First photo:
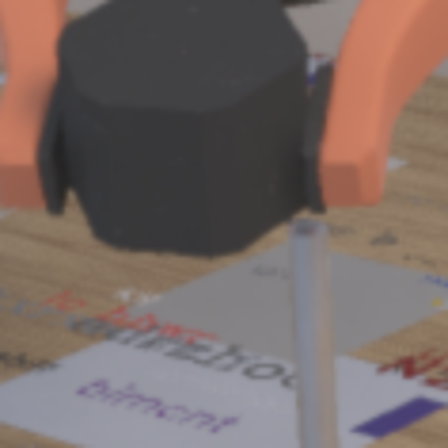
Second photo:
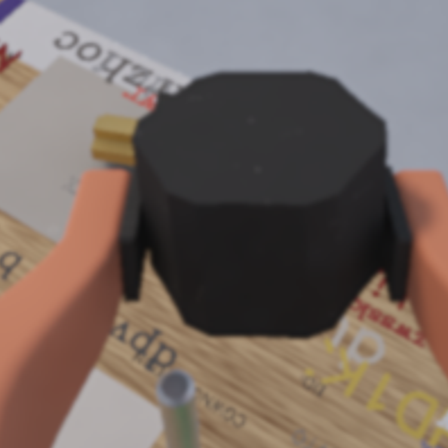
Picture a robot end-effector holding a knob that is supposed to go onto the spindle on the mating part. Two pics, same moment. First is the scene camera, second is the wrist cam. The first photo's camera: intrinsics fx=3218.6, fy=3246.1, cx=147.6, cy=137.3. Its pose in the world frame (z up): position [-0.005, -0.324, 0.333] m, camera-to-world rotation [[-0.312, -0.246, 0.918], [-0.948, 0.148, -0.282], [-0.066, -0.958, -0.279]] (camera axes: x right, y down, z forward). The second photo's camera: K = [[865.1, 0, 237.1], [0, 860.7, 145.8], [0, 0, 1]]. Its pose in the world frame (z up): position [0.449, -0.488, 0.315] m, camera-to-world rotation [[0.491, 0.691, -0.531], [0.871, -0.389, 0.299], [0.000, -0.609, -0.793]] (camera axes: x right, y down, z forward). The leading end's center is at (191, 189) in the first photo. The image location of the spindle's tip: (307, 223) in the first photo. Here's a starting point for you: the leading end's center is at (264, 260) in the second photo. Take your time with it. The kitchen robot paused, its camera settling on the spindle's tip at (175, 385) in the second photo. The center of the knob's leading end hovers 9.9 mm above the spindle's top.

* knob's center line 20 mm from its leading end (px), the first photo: (182, 65)
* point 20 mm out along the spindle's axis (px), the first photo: (299, 86)
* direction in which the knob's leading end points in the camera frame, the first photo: [0.07, 0.83, 0.56]
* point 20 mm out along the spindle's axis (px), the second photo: (166, 325)
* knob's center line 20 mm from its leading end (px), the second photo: (259, 150)
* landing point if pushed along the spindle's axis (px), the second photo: (263, 292)
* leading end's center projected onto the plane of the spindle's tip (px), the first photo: (196, 258)
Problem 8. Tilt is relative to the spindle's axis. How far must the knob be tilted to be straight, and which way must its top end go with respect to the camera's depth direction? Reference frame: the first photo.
18 degrees, top end away from the camera
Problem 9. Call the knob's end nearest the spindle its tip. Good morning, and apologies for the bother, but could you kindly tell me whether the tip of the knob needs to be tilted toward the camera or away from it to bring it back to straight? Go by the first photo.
Toward
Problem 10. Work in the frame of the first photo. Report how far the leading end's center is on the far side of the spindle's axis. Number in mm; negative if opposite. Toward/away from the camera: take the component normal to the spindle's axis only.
-12.7
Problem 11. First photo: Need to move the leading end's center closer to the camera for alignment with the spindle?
no
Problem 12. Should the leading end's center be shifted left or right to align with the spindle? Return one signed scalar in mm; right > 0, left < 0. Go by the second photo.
-13.8
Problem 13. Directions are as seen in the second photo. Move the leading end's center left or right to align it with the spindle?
left
